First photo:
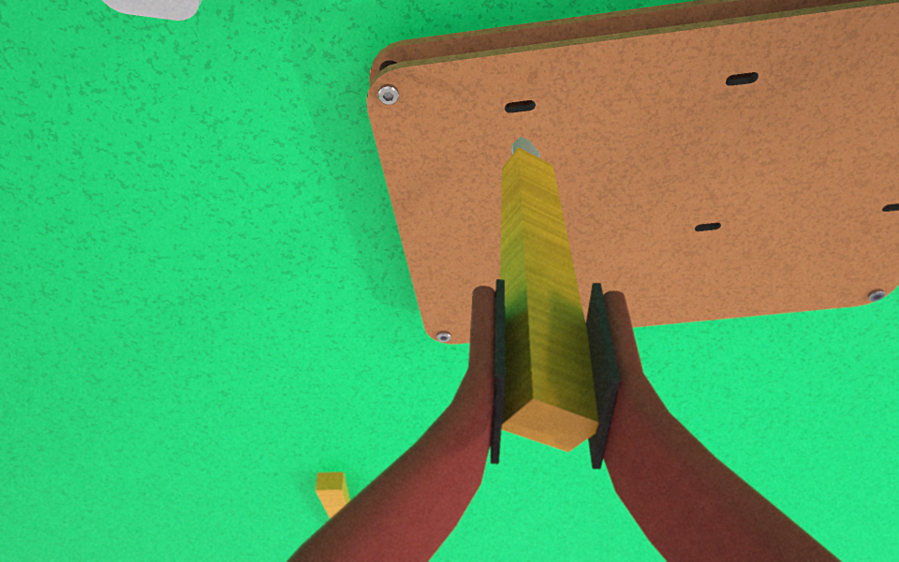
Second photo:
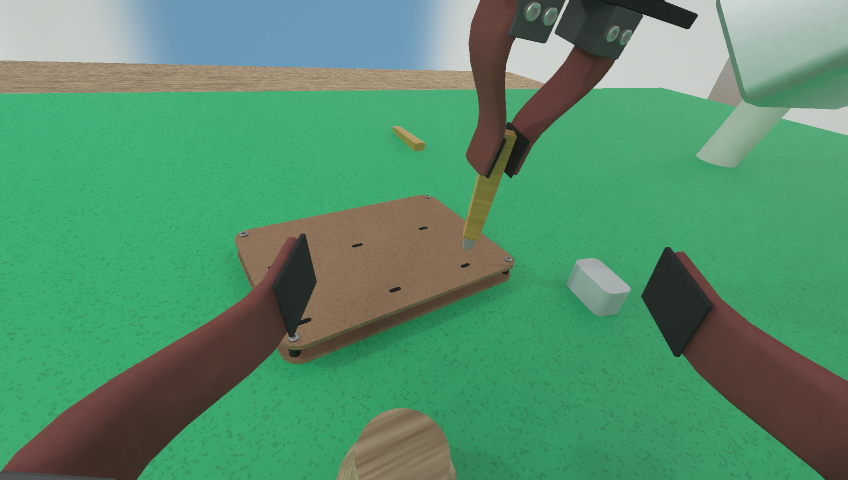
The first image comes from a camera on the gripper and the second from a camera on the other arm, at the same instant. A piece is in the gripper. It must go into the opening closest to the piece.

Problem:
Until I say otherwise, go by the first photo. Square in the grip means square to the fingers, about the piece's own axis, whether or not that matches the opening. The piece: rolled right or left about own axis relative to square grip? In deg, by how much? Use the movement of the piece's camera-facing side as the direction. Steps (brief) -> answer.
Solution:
Across its leading end, its midline runs from (519,137) to (530,143)
Square in the fingers, that would run from (518,140) to (531,140)
So it's rolled about 30° right
Answer: right, 30°
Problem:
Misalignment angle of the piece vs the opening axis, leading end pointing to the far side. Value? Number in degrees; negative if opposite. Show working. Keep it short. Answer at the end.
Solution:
Leading end at (524,140)
50 mm back along its center line: (541,319)
If it were straight, that would be at (555,327)
The difference has a component of 9.8 px to the near side
At about 3.83 px/mm, that's 9.8 / 3.83 = 2.6 mm
Its rear end leans asin(2.6 / 50) = 3° that way, so its leading end points to the far side
Answer: +3
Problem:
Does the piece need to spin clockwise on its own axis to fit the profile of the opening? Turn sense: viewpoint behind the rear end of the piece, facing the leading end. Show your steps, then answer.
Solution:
Across its leading end, its midline runs from (519,137) to (530,143)
Matched to the opening, that would run from (518,141) to (531,140)
So it's rolled about 37° clockwise
Answer: no
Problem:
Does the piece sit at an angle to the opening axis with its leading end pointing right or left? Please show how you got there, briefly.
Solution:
Leading end at (524,140)
50 mm back along its center line: (541,319)
If it were straight, that would be at (555,327)
The difference has a component of 12.1 px left
At about 6.34 px/mm, that's 12.1 / 6.34 = 1.9 mm
Its rear end leans asin(1.9 / 50) = 2° that way, so its leading end points right
Answer: right
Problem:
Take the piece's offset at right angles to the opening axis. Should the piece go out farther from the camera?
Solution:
No
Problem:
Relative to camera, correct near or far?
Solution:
Near
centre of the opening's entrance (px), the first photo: (520,106)
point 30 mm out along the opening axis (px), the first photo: (534,196)
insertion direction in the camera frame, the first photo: [-0.02, -0.74, 0.67]
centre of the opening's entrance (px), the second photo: (465,265)
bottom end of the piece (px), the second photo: (466,249)
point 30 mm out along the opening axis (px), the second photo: (475,221)
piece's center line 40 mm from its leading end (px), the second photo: (485,187)
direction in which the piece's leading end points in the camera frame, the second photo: [-0.18, 0.81, 0.56]
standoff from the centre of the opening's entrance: 10.0 mm
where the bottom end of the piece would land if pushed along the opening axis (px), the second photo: (463,263)
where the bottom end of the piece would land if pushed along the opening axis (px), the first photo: (520,113)
